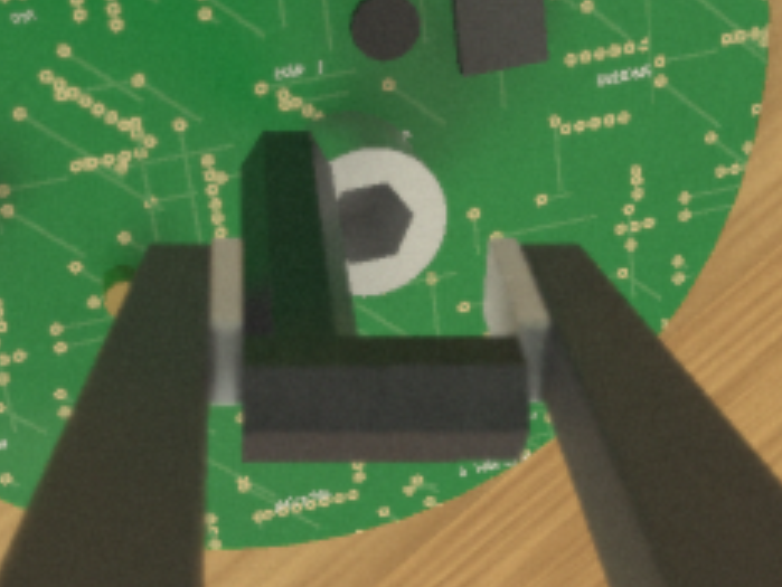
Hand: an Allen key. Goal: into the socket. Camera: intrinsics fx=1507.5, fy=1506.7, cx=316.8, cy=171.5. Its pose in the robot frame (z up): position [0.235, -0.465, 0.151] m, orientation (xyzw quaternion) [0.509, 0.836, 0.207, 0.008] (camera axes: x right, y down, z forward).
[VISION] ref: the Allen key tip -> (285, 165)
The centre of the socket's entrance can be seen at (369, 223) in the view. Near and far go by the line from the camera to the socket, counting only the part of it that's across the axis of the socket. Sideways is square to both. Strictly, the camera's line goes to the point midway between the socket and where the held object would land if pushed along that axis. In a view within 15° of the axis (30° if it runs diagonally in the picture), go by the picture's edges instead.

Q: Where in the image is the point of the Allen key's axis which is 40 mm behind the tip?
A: (302, 367)
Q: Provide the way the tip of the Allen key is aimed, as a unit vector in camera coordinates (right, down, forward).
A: [-0.05, -0.38, 0.92]
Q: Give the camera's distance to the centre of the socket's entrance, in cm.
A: 15.5 cm
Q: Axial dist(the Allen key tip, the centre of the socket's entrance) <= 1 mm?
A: yes
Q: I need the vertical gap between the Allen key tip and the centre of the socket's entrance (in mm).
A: 0.7 mm
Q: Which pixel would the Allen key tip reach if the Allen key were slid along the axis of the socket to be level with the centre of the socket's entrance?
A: (284, 162)
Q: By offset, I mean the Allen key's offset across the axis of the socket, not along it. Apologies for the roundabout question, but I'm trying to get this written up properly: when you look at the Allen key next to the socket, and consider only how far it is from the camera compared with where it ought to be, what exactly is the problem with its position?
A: It's too close to the camera
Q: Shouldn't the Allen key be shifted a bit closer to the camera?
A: No
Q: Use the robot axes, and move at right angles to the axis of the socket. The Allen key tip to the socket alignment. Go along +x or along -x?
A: +x
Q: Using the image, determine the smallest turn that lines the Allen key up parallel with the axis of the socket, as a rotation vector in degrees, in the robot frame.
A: [-7, -5, 0]
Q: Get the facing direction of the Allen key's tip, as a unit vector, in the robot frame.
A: [-0.09, 0.12, -0.99]
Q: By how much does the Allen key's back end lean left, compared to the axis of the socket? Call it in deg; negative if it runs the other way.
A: 8
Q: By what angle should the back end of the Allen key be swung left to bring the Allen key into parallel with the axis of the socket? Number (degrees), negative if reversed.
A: -8
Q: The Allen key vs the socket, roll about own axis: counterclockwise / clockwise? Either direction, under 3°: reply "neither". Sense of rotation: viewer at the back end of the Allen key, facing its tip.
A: clockwise
